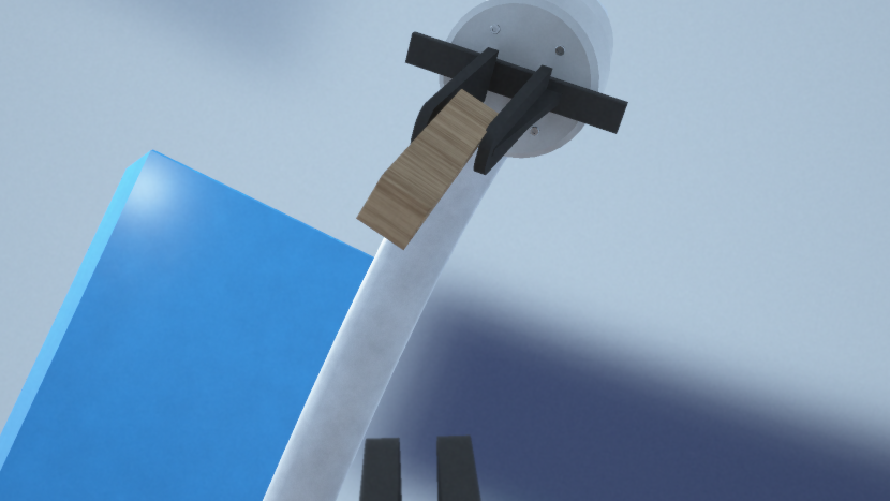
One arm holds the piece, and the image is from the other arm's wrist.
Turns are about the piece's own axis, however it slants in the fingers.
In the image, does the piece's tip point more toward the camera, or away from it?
toward

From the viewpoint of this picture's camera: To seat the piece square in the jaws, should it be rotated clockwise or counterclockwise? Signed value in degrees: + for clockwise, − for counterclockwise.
-16
